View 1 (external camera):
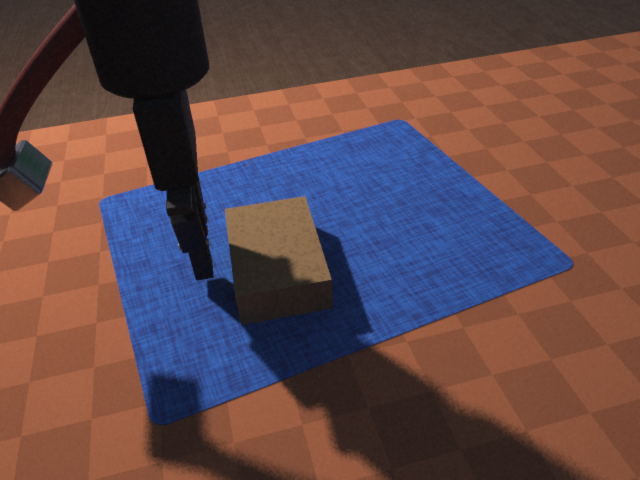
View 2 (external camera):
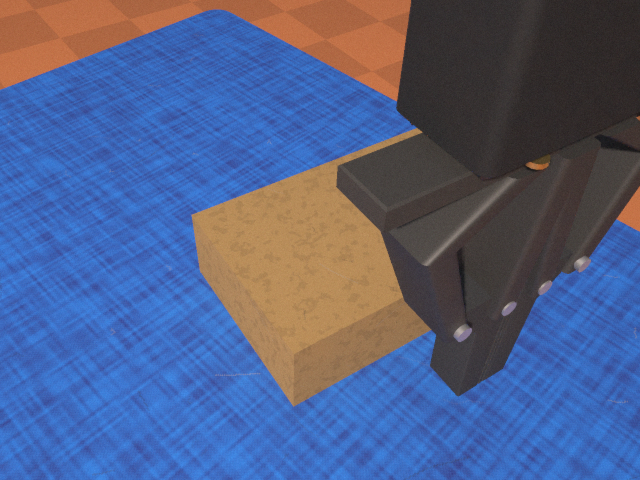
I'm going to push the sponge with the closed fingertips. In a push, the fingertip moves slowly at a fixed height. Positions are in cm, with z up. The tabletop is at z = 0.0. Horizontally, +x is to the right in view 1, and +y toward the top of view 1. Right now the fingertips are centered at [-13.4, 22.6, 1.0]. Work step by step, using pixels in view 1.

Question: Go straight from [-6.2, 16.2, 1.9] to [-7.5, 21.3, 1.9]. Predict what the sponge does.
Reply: Center of mass: [275, 255]
Path: [296, 323] to [280, 270]
The line of the push goes through the center of mass.
That leaves almost no lever to turn it.
Answer: It slides along with almost no turn.
